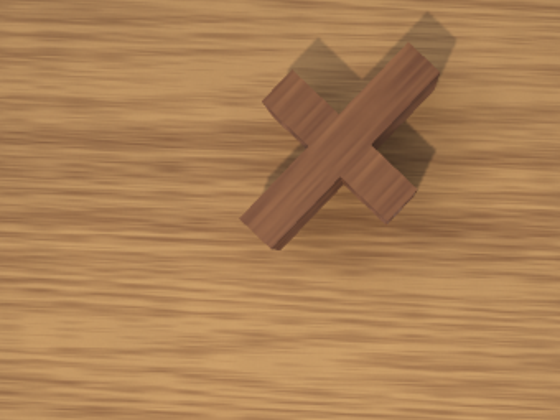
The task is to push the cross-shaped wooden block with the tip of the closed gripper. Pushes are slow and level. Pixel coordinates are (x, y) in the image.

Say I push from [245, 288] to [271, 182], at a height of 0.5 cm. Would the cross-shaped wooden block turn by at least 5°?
Yes.
